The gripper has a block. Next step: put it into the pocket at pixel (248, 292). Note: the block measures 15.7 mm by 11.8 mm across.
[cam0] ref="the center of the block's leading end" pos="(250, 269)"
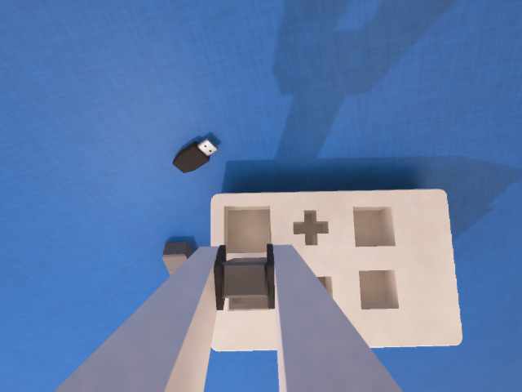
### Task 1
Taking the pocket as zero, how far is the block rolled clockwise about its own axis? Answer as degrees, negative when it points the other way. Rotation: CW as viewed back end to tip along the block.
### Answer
0
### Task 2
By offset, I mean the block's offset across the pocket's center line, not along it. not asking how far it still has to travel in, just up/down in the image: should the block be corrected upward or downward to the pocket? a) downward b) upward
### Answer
a
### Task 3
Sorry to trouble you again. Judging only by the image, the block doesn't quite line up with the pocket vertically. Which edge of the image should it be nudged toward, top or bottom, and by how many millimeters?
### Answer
Bottom, 11.0 mm
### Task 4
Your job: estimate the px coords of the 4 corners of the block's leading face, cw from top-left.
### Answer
(236, 259), (264, 259), (264, 280), (236, 280)
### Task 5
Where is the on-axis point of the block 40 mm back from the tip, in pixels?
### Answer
(246, 277)
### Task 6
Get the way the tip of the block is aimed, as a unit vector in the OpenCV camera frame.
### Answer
[0.00, 0.15, 0.99]
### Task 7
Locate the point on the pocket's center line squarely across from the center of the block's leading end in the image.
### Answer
(248, 293)
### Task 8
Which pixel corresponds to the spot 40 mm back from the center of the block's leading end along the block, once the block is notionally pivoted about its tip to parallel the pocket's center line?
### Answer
(246, 276)
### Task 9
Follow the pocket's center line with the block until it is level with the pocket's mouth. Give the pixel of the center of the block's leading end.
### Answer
(250, 269)
